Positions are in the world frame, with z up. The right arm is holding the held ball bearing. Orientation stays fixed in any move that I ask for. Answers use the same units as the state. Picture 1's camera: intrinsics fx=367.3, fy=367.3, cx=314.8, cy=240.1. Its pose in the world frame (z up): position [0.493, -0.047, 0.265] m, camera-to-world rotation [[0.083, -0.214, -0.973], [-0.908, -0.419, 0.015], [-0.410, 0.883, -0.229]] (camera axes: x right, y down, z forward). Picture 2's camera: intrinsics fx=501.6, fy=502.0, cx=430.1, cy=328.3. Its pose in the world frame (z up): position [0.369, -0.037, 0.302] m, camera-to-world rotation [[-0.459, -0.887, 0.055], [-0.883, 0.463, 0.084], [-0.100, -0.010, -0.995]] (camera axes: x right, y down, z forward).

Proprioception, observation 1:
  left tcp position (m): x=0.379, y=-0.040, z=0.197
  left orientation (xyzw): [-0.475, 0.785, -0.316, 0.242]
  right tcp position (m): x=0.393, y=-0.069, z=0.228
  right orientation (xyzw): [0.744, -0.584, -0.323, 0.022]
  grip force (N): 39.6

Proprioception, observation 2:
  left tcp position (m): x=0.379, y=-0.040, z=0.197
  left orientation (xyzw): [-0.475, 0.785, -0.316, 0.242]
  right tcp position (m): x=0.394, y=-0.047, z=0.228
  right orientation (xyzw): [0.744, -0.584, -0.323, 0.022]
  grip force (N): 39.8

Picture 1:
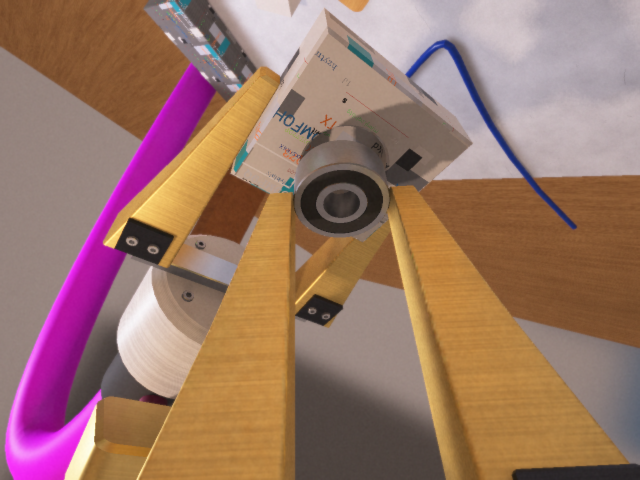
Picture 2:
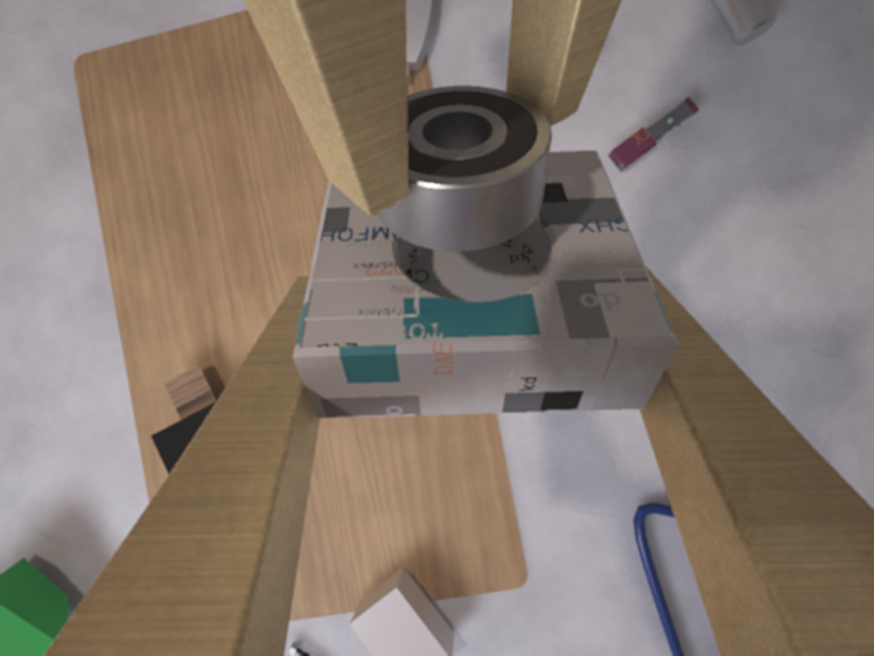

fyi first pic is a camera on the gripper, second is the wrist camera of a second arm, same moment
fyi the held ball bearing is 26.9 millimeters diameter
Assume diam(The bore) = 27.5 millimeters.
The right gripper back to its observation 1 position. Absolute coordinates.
x=0.393, y=-0.069, z=0.228
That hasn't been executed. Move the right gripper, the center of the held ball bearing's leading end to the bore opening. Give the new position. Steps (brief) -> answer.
Now at x=0.394, y=-0.047, z=0.228
Move by x=-0.007, y=0.001, z=-0.008
x: 0.394 - 0.007 = 0.387
y: -0.047 + 0.001 = -0.046
z: 0.228 - 0.008 = 0.220
So: x=0.387, y=-0.046, z=0.220
